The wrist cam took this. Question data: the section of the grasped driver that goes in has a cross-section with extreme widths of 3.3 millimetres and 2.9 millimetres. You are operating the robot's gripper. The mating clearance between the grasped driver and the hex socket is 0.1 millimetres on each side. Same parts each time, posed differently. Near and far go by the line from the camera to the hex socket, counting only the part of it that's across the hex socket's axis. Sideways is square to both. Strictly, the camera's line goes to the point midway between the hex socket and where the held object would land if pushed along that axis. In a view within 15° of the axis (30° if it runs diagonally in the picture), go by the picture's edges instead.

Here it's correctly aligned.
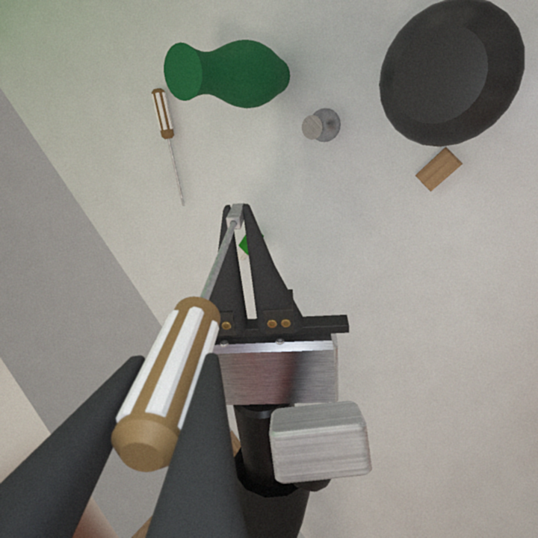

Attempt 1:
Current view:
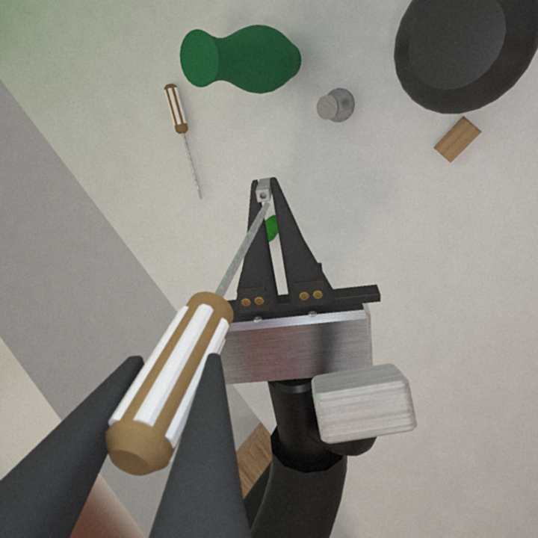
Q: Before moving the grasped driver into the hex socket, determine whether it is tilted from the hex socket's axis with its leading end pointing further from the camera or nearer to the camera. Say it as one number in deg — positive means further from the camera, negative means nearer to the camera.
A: -7
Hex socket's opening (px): [263, 195]
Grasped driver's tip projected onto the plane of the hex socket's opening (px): [268, 196]

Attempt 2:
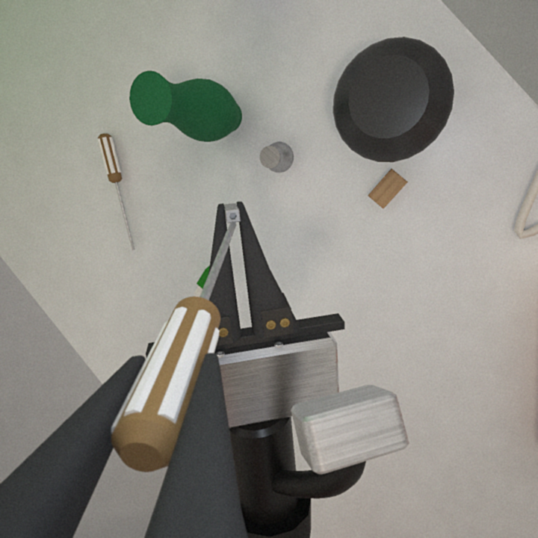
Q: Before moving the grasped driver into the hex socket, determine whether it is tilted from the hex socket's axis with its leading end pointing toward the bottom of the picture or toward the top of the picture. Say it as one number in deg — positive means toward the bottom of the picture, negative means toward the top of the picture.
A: -10
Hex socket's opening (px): [233, 216]
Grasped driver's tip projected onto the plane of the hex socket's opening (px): [233, 223]

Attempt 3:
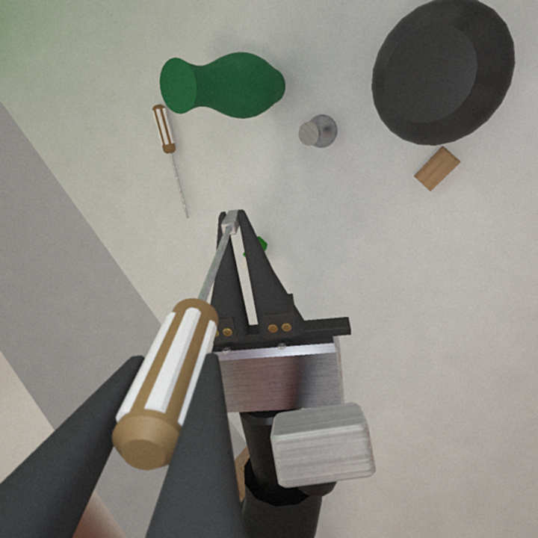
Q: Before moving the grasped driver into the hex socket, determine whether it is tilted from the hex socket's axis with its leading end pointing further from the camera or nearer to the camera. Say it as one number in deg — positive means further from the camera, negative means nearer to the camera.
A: 1
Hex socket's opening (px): [228, 229]
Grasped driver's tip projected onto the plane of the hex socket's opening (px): [228, 229]

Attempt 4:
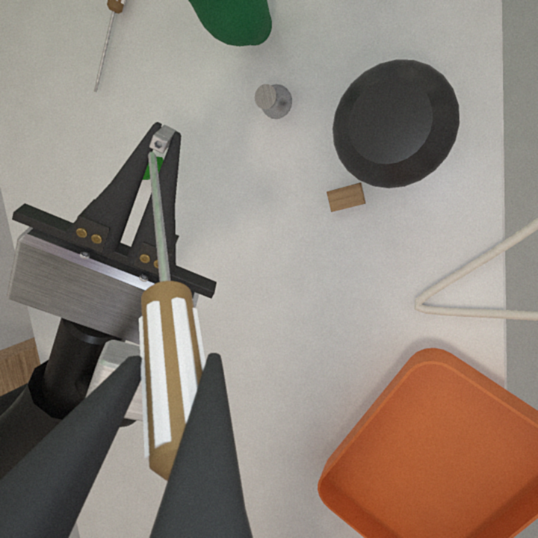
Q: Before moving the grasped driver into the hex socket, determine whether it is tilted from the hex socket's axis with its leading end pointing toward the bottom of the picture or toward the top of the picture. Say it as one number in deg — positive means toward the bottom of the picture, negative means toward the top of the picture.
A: -15
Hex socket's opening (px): [158, 144]
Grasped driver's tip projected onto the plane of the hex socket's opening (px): [158, 147]
